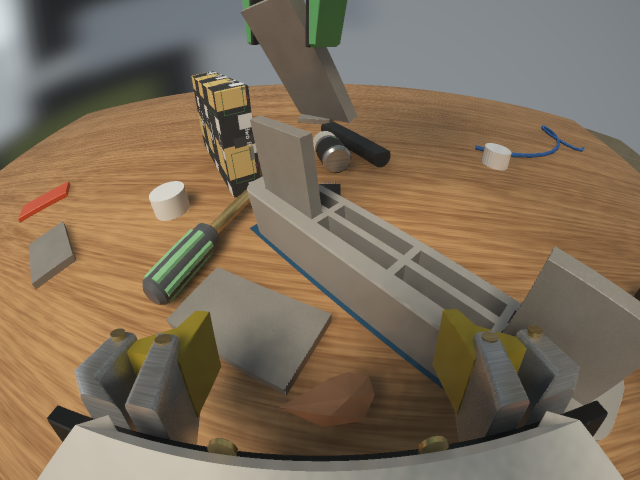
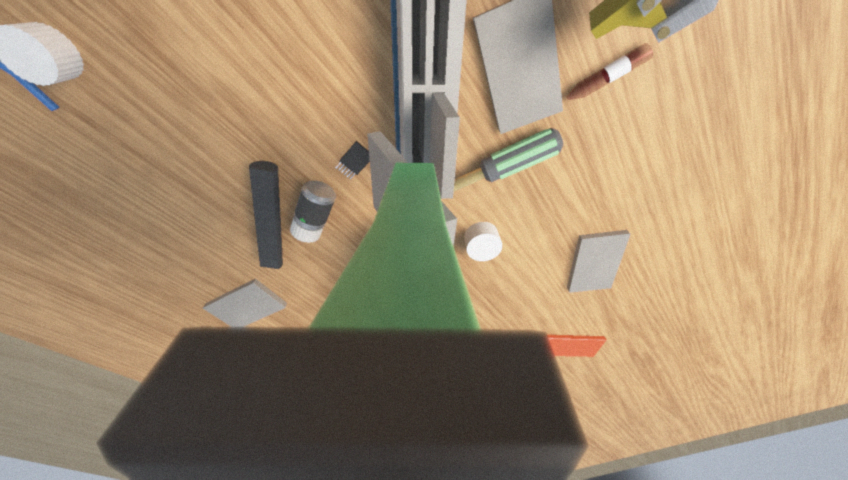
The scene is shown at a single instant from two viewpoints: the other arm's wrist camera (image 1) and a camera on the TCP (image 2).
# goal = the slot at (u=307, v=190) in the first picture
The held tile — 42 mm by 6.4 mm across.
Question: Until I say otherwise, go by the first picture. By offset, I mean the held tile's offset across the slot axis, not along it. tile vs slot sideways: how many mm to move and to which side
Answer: 15.2 mm, left
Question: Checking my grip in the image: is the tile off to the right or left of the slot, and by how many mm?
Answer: Right, 15.2 mm
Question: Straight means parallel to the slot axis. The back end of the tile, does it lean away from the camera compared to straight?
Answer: No
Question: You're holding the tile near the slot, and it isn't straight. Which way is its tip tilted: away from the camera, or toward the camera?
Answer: away
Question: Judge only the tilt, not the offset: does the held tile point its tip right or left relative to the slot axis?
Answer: right
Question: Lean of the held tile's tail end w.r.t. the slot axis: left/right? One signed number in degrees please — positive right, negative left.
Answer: -19
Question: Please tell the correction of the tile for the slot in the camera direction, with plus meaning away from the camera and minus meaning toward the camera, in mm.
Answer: -21.5 mm
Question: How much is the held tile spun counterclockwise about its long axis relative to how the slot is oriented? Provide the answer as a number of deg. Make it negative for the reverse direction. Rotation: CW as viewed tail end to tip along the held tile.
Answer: 0
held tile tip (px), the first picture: [326, 114]
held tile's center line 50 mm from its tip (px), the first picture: [284, 35]
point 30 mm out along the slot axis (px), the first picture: [299, 140]
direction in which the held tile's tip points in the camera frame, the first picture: [0.38, 0.54, 0.75]
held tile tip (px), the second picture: [376, 171]
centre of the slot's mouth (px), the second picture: [418, 131]
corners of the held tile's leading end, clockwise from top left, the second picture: [367, 133], [380, 131], [384, 203], [373, 206]
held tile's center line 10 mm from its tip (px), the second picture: [383, 181]
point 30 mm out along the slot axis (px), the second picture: [424, 152]
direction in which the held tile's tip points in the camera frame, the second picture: [-0.45, -0.63, 0.64]
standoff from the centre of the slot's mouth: 34.2 mm
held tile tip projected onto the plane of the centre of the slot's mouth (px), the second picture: [376, 145]
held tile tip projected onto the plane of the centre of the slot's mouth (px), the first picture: [331, 167]
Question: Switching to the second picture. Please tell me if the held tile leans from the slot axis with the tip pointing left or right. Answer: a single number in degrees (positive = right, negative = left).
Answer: -19
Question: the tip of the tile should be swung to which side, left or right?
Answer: right
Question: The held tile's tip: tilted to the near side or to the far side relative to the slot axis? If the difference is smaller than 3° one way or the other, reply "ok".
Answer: near side
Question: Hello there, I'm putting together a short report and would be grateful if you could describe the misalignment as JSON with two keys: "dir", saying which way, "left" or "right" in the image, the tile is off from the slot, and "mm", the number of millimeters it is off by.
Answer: {"dir": "left", "mm": 25.8}
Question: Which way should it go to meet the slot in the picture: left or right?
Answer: Right
